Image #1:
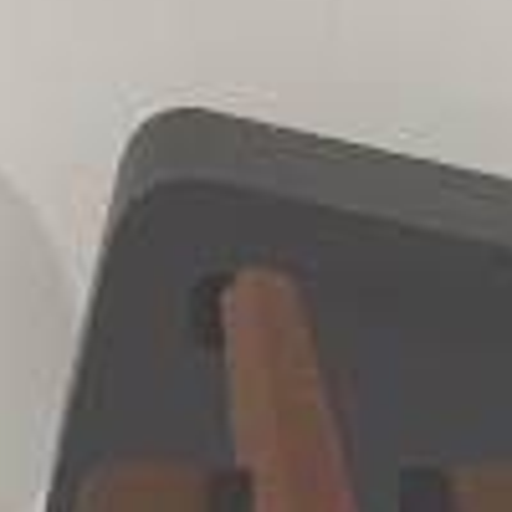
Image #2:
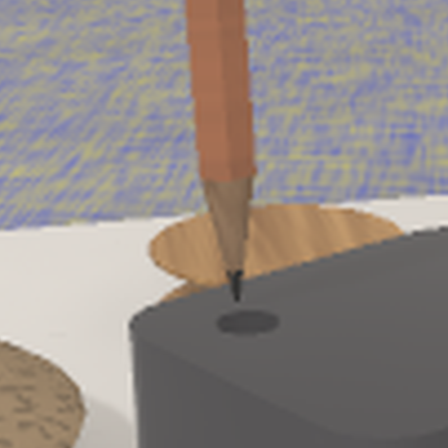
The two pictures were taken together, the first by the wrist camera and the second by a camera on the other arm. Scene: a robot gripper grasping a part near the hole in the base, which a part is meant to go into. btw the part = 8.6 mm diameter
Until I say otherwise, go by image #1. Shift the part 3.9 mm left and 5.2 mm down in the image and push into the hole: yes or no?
No. Tilt the part's rear end 2° down in the image, pivoting on its leading end. Then make that move, and push it straight in.
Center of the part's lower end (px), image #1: [254, 269]
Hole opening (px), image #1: [219, 312]
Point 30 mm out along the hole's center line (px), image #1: [227, 392]
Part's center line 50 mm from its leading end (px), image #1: [275, 384]
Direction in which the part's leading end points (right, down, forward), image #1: [0.00, -0.13, 0.99]
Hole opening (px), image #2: [247, 322]
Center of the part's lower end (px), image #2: [236, 299]
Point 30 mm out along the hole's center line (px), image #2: [239, 101]
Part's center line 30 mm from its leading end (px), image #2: [220, 83]
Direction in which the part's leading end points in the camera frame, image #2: [0.10, 0.93, 0.34]
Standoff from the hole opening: 1.0 mm
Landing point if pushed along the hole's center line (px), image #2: [237, 306]
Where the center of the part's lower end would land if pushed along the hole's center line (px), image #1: [254, 267]
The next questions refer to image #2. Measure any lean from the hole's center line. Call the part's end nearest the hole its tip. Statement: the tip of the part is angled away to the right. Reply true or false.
true
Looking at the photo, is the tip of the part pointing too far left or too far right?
It's pointing too far right.
